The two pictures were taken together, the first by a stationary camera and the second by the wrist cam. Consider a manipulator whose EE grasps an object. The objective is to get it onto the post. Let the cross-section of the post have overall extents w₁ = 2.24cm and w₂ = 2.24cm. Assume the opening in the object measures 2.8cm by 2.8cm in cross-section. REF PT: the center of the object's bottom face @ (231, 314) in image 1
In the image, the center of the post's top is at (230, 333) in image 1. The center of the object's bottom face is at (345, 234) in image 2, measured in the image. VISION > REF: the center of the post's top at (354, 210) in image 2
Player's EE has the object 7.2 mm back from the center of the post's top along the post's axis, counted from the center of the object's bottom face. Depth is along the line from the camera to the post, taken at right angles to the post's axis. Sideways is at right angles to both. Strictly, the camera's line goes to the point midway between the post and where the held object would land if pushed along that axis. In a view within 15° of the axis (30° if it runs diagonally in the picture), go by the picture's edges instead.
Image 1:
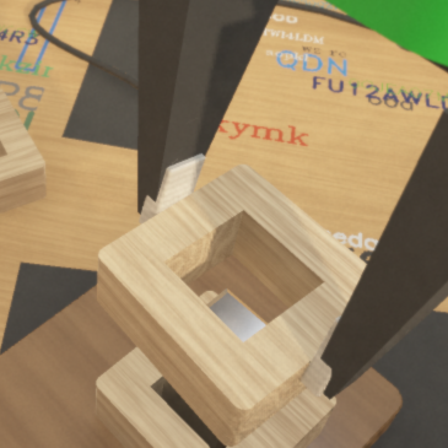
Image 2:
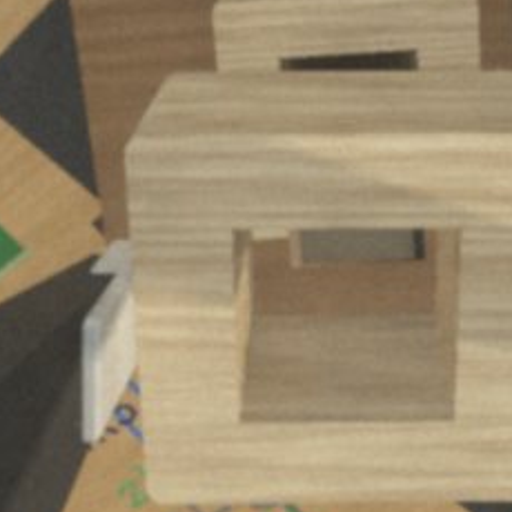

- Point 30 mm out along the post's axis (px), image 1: (247, 269)
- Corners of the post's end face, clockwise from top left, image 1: (182, 329), (228, 292), (279, 336), (233, 377)
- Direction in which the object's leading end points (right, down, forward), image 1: [0.00, 0.68, 0.74]
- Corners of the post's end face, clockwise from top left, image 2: (292, 161), (408, 153), (414, 257), (301, 264)
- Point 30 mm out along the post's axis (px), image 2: (356, 344)
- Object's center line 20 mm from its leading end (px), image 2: (346, 327)
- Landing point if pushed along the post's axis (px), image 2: (345, 208)
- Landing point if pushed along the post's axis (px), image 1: (227, 328)
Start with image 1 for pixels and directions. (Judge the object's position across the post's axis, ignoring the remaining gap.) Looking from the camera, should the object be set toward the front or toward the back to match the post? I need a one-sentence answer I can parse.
It should be set toward the front.
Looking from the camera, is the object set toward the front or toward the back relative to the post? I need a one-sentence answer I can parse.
It is set toward the back.
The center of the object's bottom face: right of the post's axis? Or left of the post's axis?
Left
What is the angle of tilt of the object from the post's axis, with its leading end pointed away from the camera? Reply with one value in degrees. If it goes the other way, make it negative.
0
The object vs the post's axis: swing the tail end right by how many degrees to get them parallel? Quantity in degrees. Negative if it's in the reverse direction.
-1
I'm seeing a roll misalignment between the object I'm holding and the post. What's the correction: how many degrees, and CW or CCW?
4° CCW
